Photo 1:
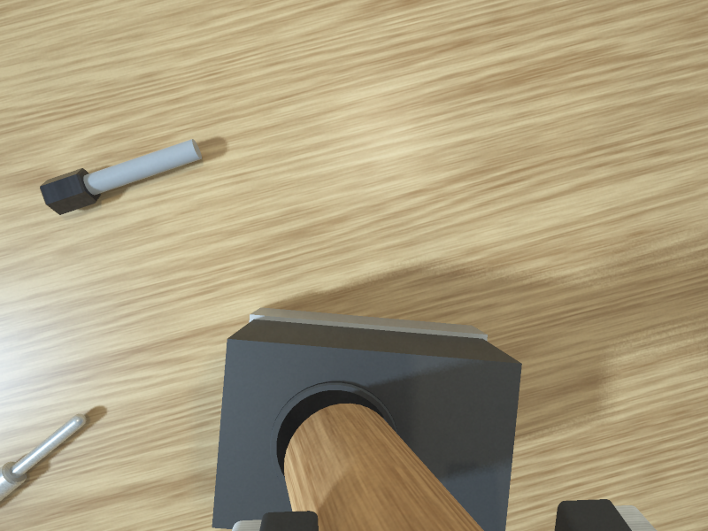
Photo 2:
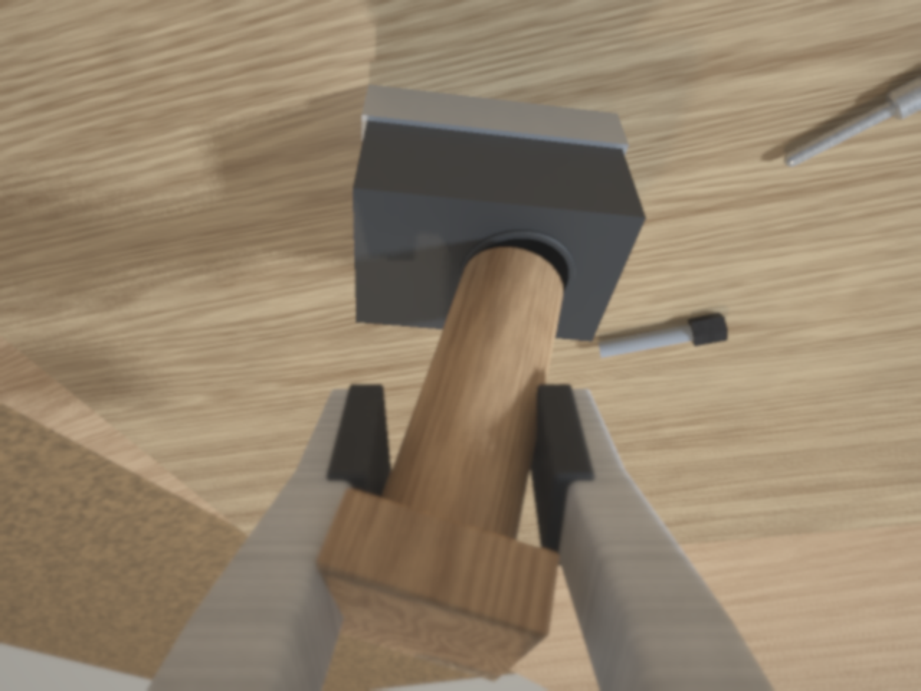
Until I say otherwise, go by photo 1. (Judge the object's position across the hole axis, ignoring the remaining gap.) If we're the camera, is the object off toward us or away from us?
away from us

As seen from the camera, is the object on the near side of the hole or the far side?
far

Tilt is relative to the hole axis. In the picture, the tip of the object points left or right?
left

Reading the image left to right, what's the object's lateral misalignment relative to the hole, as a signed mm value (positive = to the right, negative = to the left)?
+1.3 mm

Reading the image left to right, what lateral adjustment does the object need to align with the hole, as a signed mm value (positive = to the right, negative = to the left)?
-1.3 mm
